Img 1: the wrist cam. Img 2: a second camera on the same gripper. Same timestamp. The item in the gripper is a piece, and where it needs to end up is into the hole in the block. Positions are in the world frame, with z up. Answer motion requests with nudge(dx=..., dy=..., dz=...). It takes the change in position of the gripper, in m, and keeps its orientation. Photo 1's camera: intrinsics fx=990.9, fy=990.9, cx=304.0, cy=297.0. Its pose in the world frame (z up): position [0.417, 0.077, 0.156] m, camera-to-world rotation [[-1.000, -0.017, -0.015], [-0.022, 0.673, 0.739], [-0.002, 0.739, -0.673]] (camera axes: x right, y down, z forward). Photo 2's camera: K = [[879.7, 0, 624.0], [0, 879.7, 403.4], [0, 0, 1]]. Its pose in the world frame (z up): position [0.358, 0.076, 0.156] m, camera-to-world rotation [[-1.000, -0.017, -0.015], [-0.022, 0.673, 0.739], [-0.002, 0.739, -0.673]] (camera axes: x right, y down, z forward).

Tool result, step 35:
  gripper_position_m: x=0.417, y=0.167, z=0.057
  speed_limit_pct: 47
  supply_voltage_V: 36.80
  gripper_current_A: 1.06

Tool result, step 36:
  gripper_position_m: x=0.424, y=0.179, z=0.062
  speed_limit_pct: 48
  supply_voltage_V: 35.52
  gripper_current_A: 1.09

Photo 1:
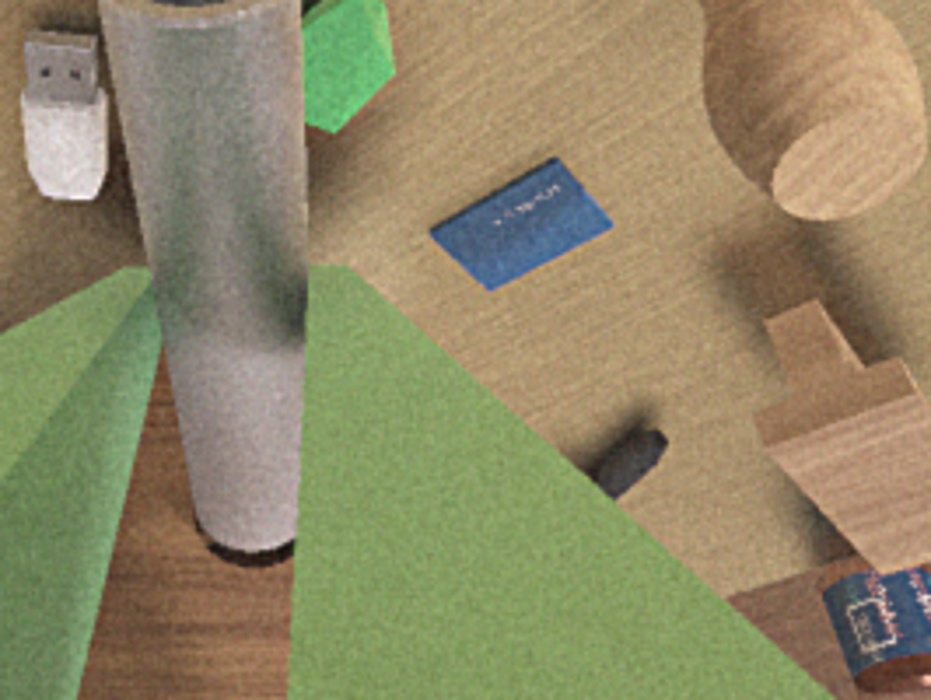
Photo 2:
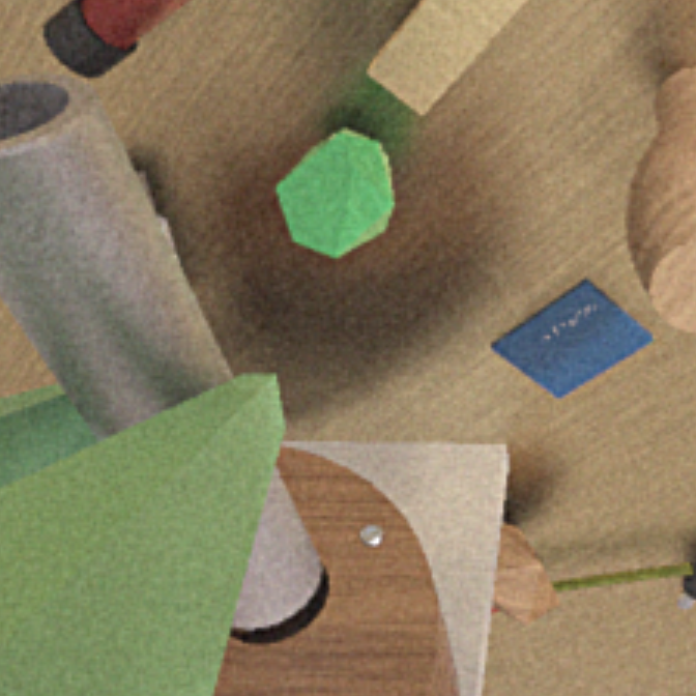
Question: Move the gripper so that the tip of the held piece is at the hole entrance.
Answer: nudge(dx=0.000, dy=0.005, dz=0.000)
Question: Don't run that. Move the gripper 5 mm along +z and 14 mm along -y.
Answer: nudge(dx=0.000, dy=-0.014, dz=0.005)
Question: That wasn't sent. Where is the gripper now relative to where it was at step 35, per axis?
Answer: x=0.007, y=0.012, z=0.005
